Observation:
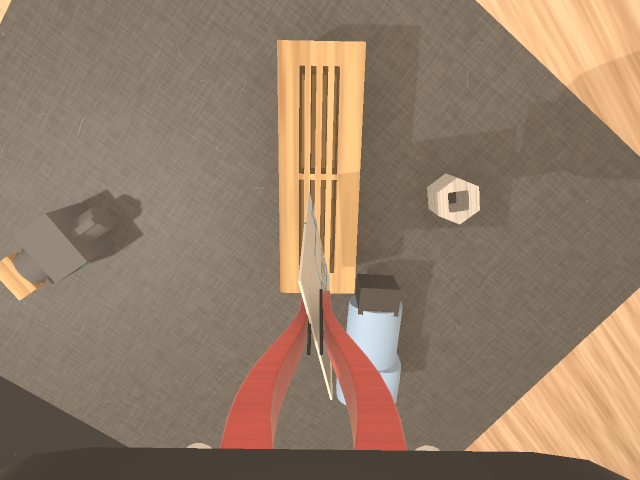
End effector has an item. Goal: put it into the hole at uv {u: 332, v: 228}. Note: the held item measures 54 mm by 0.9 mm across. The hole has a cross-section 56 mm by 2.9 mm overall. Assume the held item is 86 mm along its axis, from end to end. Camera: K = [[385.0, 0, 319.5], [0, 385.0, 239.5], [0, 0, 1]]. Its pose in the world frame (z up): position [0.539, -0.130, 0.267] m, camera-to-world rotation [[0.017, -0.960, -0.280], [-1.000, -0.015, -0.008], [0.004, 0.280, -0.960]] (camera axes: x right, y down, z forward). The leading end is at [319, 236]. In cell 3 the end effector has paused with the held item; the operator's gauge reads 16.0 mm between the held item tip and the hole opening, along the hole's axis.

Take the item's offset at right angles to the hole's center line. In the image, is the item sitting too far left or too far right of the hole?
Left

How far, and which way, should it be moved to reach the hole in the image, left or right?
8.1 mm right

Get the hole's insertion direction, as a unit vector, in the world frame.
[0.00, 0.00, -1.00]

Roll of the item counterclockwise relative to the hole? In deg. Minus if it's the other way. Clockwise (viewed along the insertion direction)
+12.6

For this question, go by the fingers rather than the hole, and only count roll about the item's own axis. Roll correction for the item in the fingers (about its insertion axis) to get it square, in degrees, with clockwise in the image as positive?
12.6°

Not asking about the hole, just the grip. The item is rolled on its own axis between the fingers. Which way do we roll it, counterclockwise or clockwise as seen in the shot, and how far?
Clockwise, 12.6°

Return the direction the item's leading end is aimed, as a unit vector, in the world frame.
[0.18, -0.01, -0.98]

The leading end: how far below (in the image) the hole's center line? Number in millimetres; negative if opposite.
+0.7

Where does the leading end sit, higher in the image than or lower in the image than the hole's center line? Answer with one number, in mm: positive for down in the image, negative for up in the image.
+0.7

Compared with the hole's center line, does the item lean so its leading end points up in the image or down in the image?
Up

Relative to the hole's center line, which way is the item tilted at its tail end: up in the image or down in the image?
Down

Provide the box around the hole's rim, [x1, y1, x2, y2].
[329, 180, 336, 272]

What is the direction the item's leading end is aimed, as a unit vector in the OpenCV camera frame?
[0.01, -0.45, 0.89]

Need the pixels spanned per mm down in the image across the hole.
1.7

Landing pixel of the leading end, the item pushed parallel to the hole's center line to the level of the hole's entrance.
[319, 229]

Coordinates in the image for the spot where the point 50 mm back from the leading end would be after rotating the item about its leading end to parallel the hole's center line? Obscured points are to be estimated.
[319, 268]
